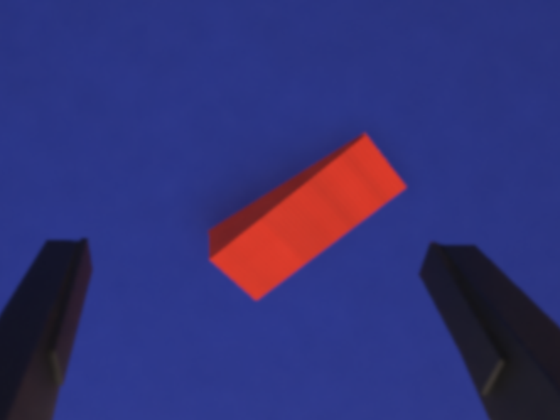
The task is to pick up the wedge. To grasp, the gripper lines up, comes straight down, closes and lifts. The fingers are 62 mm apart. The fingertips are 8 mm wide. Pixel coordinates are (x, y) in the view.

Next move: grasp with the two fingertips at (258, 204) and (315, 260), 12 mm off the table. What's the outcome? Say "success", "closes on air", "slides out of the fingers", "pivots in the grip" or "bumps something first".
success
